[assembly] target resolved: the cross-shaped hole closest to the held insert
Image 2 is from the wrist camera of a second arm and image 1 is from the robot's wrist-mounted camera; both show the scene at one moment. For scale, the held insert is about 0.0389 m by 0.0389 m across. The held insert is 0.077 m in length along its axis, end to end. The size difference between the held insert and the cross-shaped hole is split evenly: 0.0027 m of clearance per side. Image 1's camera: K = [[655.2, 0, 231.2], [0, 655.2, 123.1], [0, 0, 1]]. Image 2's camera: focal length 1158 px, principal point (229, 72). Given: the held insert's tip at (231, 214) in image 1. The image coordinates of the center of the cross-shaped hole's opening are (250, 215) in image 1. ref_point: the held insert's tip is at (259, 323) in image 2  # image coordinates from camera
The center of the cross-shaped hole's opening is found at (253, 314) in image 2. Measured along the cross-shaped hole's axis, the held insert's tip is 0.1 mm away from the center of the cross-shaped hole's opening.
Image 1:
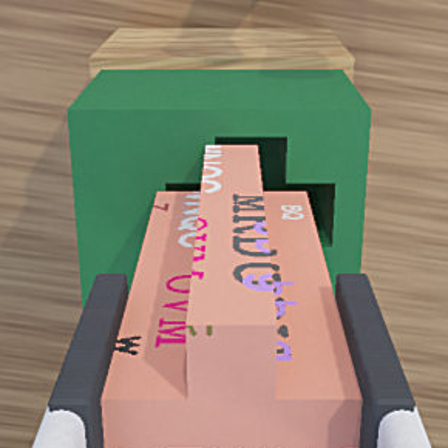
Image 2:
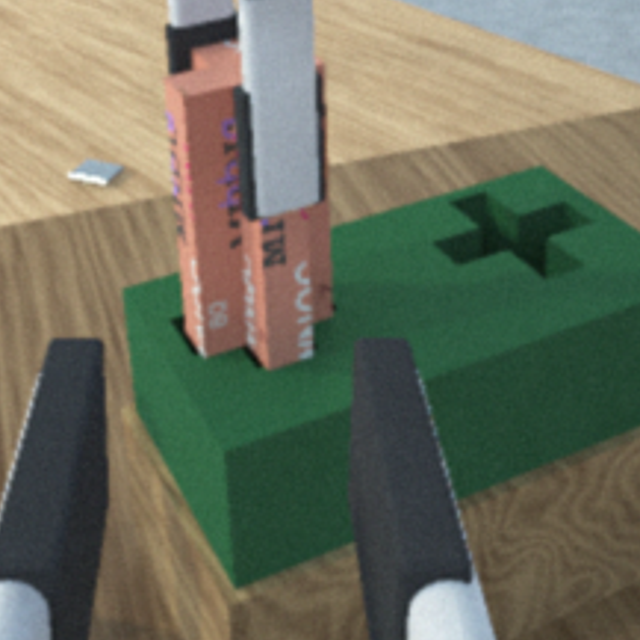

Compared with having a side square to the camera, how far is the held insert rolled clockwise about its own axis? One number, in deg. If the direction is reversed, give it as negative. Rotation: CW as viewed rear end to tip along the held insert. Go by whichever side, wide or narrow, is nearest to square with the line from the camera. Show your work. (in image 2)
Across its tip, its midline runs from (195, 344) to (321, 303)
Square to the camera, that would run from (190, 327) to (329, 319)
So it's rolled about 23° counterclockwise
=> -23

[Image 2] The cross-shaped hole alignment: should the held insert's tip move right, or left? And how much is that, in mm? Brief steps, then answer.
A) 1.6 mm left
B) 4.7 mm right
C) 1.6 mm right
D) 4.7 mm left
Tip at (259, 323), cross-shaped hole at (253, 314)
Gap along the axis ≈ 0.1 mm
Pushed straight in, it lands at (259, 324)
Its miss has a component of 5.6 px right
Scale that way ≈ 3.56 px/mm
Offset = 5.6 / 3.56 = 1.6 mm
=> A

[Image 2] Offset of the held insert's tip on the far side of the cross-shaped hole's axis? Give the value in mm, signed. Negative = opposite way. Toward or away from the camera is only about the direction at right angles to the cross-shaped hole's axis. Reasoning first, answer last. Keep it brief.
Image 2: tip at (259, 323), cross-shaped hole at (253, 314)
Image 1: tip at (231, 214), cross-shaped hole at (250, 215)
Let g be the gap along the axis, d the offset away from image 2's camera, and s the offset to the right in image 2
s ≈ 1.6 mm
In image 2 it looks -2.6 mm out along the axis: 0.81 g + 0.59 d = -2.6
In image 1 it looks -4.9 mm across the axis (right is positive): 0.89 d - 0.45 s = -4.9
Solving: g = 0.2 mm, d = -4.7 mm
=> -4.7
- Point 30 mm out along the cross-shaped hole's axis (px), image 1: (253, 274)
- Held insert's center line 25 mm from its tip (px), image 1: (231, 262)
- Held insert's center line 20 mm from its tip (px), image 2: (256, 262)
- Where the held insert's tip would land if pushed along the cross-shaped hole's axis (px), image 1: (231, 214)
